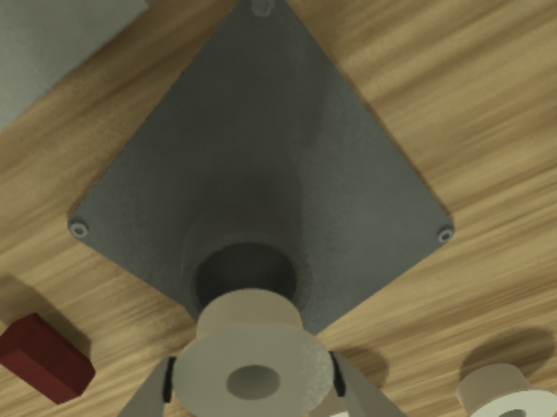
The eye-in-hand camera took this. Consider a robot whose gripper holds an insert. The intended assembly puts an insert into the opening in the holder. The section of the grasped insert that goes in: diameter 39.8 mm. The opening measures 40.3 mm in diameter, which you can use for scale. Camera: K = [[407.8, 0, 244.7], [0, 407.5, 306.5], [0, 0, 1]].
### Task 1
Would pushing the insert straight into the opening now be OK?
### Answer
Not yet. Swing the insert's tail end 2° to the right, pivoting on its leading end. Shift the insert 1.0 mm to the right and 9.0 mm toward the viewer. Then slide it straight in.
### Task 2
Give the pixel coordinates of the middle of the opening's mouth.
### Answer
(247, 290)
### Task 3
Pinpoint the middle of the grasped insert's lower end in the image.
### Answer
(249, 330)
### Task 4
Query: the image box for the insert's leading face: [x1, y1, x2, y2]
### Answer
[197, 289, 301, 364]
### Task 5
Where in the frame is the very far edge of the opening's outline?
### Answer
(251, 327)
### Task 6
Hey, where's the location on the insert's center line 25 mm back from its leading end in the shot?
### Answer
(253, 381)
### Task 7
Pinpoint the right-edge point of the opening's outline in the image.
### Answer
(298, 283)
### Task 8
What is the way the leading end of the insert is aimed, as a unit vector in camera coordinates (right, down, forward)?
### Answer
[-0.04, -0.65, 0.76]
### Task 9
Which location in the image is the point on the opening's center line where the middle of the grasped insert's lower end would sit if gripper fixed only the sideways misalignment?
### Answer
(249, 312)
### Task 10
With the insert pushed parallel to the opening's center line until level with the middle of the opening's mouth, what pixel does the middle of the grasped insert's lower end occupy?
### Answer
(246, 307)
